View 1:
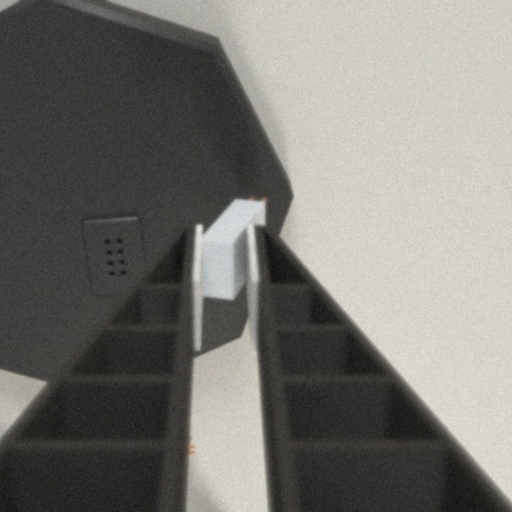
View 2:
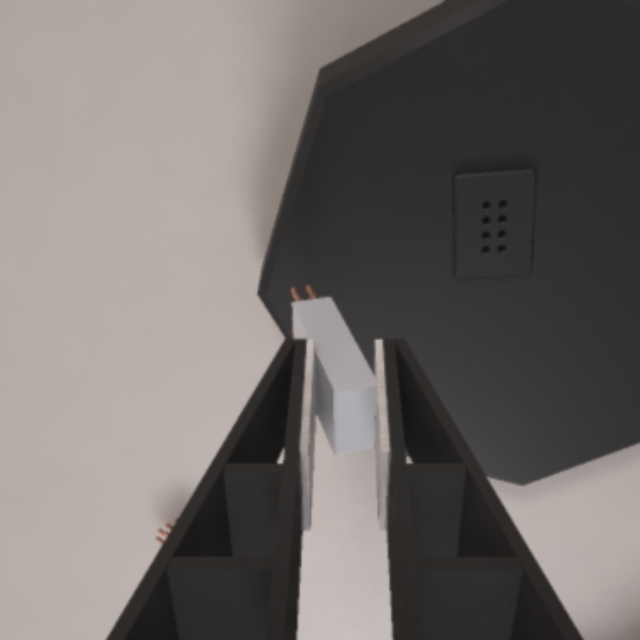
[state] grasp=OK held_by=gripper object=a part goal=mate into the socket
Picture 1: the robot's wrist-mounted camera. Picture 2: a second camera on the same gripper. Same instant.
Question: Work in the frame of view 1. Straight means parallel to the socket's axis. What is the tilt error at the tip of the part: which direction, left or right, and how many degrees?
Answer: Right, 16°
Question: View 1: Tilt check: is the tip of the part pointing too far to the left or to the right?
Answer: right
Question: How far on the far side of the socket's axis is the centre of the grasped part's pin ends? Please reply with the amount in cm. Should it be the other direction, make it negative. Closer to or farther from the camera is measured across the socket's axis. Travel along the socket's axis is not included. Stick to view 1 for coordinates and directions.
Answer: -1.50
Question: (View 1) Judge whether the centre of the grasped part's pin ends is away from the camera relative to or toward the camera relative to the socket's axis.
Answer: toward
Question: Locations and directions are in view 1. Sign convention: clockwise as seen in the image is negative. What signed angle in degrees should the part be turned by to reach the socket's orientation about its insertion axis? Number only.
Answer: 5
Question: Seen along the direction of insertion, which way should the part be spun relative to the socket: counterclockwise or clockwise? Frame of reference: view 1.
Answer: It should be spun counterclockwise.
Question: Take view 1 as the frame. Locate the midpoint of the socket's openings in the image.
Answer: (115, 257)
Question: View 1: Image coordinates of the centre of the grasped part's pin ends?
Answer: (257, 216)
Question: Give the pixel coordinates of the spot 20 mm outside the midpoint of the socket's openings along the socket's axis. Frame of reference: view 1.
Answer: (104, 297)
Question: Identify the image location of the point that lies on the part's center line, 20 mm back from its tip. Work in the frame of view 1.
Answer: (232, 249)
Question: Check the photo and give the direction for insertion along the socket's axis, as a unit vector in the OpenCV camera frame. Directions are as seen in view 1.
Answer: [0.00, -0.40, 0.92]
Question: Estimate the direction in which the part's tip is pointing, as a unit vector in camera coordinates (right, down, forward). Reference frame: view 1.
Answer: [0.28, -0.36, 0.89]
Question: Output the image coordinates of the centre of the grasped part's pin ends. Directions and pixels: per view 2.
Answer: (302, 309)
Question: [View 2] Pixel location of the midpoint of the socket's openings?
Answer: (494, 227)
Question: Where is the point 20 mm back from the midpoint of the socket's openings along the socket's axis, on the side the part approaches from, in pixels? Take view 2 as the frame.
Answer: (514, 285)
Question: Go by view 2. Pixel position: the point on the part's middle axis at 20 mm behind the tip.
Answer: (335, 377)
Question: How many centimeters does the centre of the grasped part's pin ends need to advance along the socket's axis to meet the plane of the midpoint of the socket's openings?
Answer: 0.57 cm
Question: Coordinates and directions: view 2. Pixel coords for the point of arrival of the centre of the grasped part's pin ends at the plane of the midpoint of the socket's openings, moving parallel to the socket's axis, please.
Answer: (303, 293)
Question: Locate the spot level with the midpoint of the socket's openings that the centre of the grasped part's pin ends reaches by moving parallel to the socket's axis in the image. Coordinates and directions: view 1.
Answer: (256, 207)
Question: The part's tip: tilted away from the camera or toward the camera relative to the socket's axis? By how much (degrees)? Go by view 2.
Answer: 4° toward
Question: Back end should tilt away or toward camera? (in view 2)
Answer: toward
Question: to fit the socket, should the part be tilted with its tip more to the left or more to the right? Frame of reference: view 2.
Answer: right
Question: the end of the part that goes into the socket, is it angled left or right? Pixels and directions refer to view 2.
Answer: left
